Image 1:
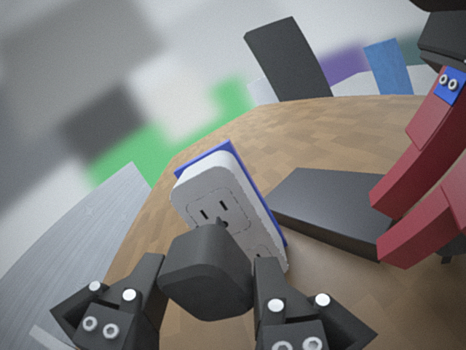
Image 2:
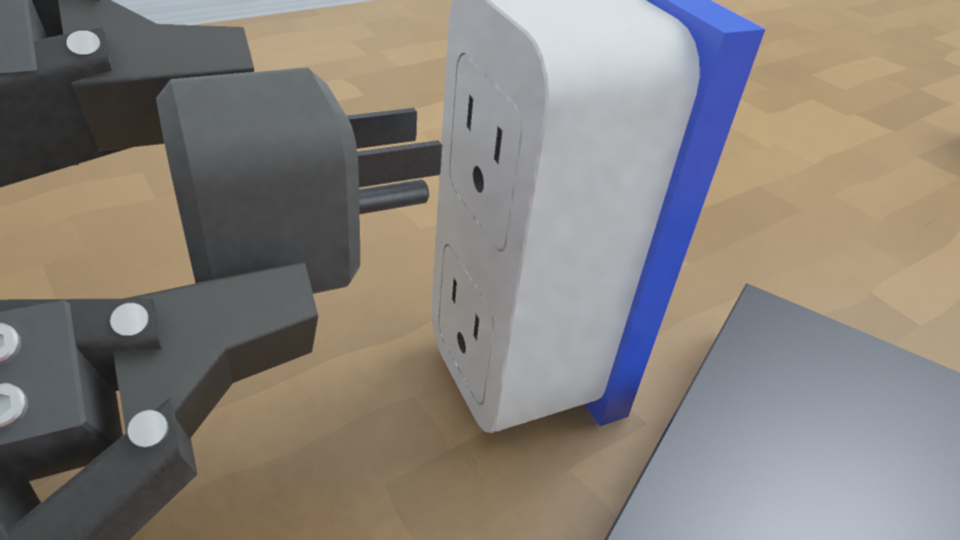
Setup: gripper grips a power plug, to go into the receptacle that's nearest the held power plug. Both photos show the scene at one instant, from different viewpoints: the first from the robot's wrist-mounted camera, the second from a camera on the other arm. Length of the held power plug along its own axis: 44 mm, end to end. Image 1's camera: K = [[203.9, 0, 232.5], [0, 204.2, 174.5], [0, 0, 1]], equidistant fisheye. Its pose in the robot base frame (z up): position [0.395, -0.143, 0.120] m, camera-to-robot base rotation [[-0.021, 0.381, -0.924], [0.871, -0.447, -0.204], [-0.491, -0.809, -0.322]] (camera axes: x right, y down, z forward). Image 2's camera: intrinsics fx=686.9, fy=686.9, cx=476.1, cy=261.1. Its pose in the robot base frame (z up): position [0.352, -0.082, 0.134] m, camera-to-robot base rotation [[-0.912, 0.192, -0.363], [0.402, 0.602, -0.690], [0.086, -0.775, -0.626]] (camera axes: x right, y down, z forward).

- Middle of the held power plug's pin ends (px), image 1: (215, 232)
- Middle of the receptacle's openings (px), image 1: (218, 217)
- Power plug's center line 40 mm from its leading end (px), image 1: (206, 294)
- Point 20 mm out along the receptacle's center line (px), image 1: (215, 240)
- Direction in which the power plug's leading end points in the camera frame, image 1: [0.02, -0.38, 0.92]
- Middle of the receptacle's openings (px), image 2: (480, 152)
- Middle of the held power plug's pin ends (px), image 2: (427, 164)
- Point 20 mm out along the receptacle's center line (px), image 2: (378, 168)
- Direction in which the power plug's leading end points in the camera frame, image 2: [0.91, -0.19, 0.36]
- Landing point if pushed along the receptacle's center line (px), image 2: (475, 157)
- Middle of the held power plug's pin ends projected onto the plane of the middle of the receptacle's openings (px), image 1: (217, 221)
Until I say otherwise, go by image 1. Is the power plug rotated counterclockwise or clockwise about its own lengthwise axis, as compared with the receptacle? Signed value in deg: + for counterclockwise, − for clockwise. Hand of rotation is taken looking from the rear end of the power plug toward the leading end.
0
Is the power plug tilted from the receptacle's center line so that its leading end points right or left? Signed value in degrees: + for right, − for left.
0
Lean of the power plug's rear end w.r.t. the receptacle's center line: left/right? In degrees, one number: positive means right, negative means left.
0
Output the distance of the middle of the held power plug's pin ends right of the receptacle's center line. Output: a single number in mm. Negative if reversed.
0
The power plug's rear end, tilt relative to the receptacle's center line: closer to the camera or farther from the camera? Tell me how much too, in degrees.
0°
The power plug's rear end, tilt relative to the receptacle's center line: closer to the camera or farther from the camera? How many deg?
0°
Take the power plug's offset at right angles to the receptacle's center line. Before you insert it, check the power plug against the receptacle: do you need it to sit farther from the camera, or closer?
Closer
